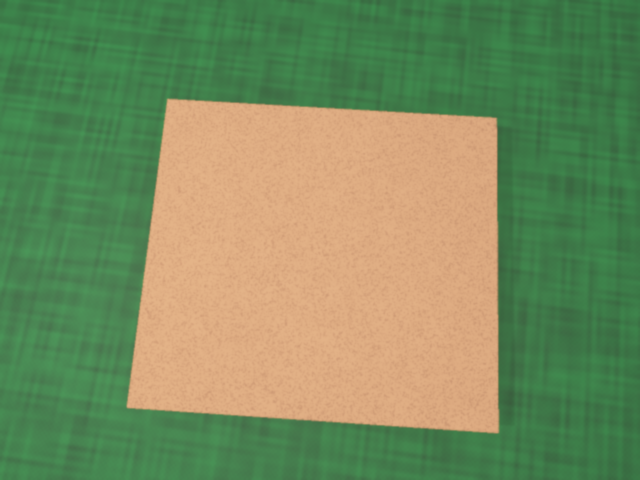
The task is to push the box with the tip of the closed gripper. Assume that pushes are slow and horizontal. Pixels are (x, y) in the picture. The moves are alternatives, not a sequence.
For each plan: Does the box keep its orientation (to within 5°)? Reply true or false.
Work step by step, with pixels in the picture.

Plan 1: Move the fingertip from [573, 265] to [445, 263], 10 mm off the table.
Center of mass: [321, 257]
Looking along the push, its line passes 1 mm left of the center of mass.
That leaves almost no lever to turn it.
Answer: true

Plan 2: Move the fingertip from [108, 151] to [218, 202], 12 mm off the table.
Center of mass: [321, 257]
Looking along the push, its line passes 4 mm left of the center of mass.
That leaves almost no lever to turn it.
Answer: true

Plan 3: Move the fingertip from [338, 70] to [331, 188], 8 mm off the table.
Center of mass: [321, 257]
Looking along the push, its line passes 3 mm left of the center of mass.
That leaves almost no lever to turn it.
Answer: true

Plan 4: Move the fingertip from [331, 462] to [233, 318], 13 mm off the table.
Center of mass: [321, 257]
Looking along the push, its line passes 61 mm left of the center of mass.
Pushing on the left turns it clockwise.
Answer: false

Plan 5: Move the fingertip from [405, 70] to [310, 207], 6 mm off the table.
Center of mass: [321, 257]
Looking along the push, its line passes 23 mm right of the center of mass.
Pushing on the right turns it counterclockwise.
Answer: false

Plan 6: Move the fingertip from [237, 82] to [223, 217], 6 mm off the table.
Center of mass: [321, 257]
Looking along the push, its line passes 61 mm right of the center of mass.
Pushing on the right turns it counterclockwise.
Answer: false

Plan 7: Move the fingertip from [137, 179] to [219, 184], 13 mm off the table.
Center of mass: [321, 257]
Looking along the push, its line passes 40 mm left of the center of mass.
Pushing on the left turns it clockwise.
Answer: false

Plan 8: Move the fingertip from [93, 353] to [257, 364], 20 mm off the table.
Center of mass: [321, 257]
Looking along the push, its line passes 61 mm right of the center of mass.
Pushing on the right turns it counterclockwise.
Answer: false
